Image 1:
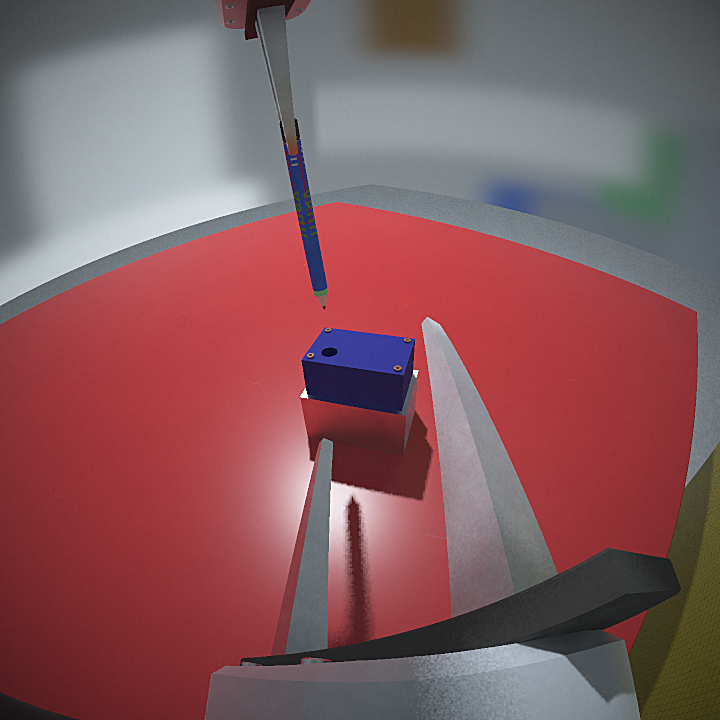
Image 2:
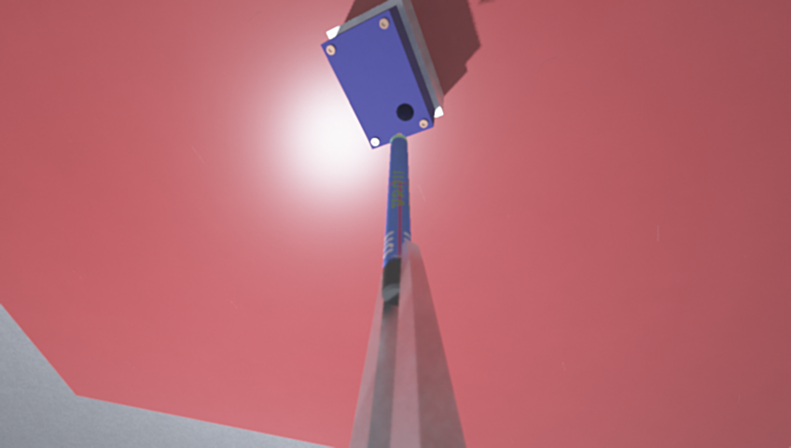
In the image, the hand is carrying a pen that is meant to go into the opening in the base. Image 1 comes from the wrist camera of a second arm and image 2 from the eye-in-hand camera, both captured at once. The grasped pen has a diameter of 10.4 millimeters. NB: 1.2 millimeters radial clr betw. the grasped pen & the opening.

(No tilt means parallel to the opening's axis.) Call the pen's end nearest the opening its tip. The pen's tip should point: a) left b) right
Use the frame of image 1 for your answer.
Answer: a

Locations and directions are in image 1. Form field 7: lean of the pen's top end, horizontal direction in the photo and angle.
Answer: Left, 6°

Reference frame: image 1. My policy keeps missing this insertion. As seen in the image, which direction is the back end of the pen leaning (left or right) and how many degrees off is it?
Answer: Left, 6 degrees

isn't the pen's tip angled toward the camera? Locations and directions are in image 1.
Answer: no
